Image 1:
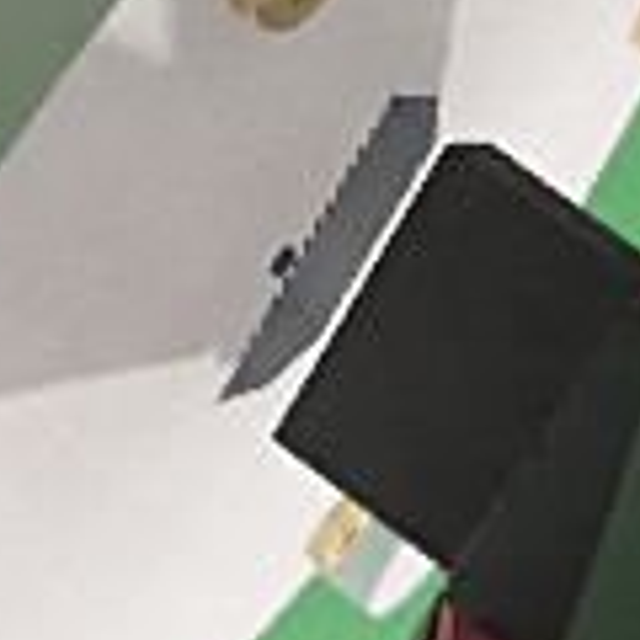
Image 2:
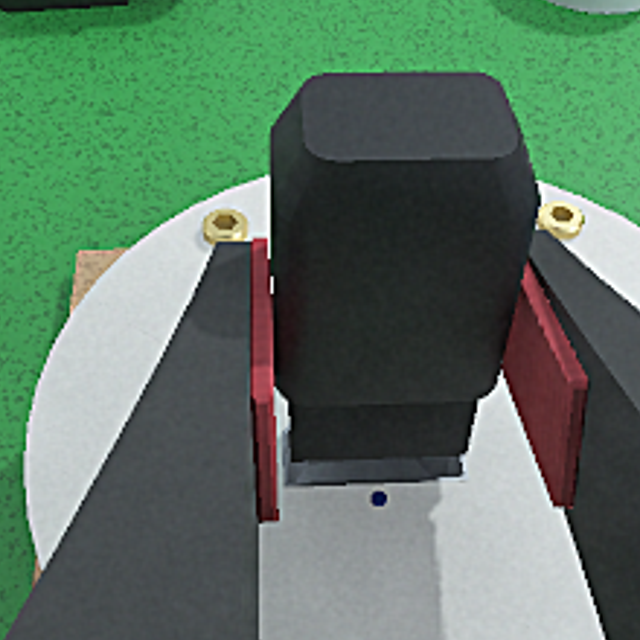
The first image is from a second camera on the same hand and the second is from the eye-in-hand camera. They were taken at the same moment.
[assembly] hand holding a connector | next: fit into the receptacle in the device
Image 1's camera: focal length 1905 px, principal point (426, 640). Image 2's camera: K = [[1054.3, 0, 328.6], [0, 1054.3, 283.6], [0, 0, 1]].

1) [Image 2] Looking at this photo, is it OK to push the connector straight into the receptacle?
Yes. It's lined up and straight, so guide it straight in.
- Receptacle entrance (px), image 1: (340, 248)
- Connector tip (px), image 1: (389, 285)
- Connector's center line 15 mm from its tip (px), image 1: (582, 428)
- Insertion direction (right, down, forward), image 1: [-0.78, -0.61, 0.13]
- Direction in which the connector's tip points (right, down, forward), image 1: [-0.78, -0.61, 0.13]
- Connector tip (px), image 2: (374, 420)
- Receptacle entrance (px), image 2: (372, 439)
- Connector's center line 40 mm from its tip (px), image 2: (400, 178)
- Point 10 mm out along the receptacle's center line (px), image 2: (377, 391)
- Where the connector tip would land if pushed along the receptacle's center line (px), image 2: (372, 439)
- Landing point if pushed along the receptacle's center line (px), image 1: (339, 248)
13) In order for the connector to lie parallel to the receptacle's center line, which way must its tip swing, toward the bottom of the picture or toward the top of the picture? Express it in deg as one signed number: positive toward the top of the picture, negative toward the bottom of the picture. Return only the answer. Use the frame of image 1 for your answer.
0
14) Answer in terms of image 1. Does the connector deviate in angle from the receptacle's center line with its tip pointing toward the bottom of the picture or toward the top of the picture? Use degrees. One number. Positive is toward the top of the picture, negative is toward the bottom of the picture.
0
